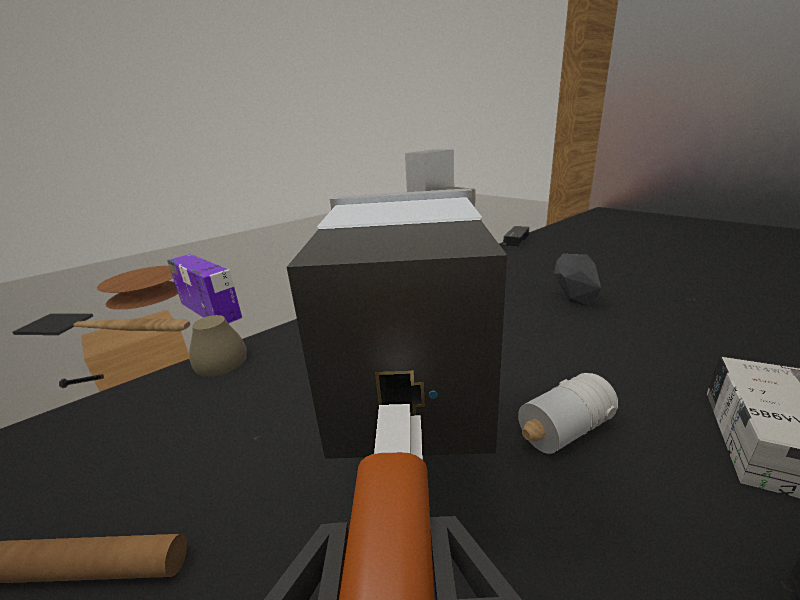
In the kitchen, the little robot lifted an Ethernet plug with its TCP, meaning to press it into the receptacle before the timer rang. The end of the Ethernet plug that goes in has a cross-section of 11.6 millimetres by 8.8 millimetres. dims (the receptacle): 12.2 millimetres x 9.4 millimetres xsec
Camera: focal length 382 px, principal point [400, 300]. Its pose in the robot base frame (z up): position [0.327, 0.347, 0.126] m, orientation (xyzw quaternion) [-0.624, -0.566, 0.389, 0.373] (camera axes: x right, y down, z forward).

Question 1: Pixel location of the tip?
[396, 424]
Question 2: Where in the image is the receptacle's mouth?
[396, 395]
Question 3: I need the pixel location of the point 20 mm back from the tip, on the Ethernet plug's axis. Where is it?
[393, 506]
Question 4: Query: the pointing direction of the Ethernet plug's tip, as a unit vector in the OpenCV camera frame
[0.02, -0.42, 0.91]
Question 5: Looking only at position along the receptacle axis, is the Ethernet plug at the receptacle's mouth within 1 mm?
no
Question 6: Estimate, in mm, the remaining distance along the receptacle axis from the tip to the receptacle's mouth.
6 mm
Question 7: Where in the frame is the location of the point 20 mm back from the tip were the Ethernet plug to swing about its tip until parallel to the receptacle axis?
[393, 506]
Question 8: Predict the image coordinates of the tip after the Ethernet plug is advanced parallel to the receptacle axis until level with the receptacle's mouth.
[397, 405]
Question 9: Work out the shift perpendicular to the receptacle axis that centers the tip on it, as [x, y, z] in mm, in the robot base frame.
[0.0, 0.0, 3.0]
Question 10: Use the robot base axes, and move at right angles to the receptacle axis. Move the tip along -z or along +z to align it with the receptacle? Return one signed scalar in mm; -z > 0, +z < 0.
-3
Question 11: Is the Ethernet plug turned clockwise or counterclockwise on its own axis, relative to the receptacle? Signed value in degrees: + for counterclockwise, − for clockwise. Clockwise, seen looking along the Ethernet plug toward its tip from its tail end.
0.0
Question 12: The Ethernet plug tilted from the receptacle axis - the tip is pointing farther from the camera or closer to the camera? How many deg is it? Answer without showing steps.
0.0°
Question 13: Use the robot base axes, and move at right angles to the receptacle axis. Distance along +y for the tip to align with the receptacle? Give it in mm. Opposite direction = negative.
0
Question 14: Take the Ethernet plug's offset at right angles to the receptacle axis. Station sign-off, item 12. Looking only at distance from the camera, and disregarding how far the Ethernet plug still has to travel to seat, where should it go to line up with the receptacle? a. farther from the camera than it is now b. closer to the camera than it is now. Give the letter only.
b
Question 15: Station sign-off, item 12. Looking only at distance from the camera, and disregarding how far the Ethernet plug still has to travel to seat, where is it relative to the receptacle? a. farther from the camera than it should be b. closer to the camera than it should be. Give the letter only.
a
